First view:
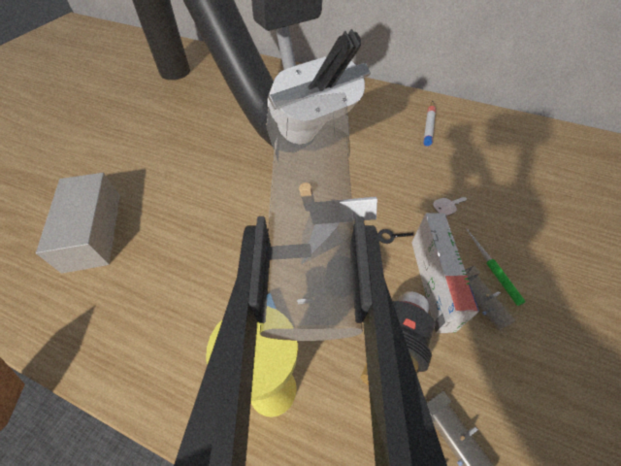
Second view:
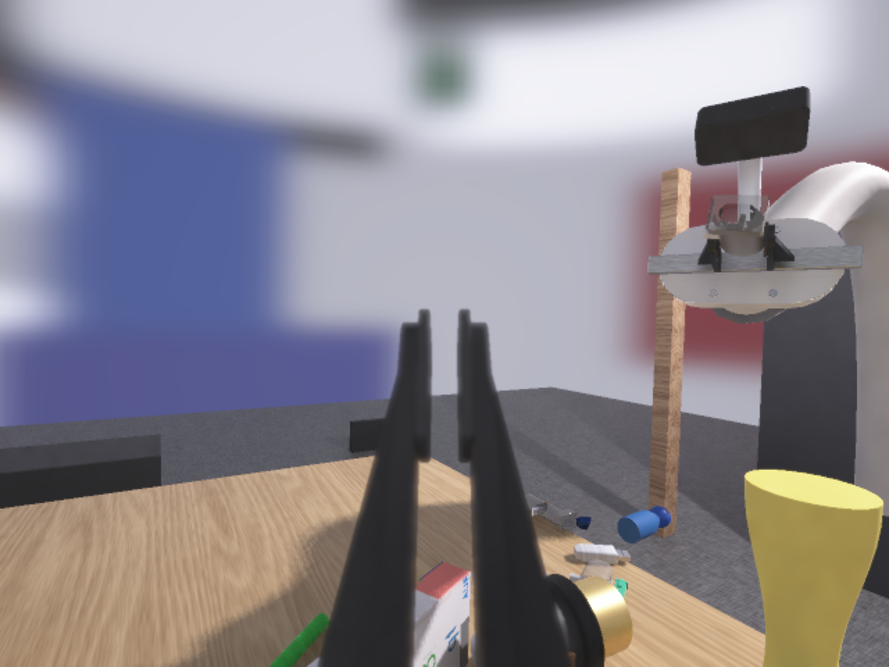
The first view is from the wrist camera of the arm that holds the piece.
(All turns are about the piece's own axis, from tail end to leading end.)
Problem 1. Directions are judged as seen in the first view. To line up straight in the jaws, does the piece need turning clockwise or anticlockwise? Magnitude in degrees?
clockwise, 8°
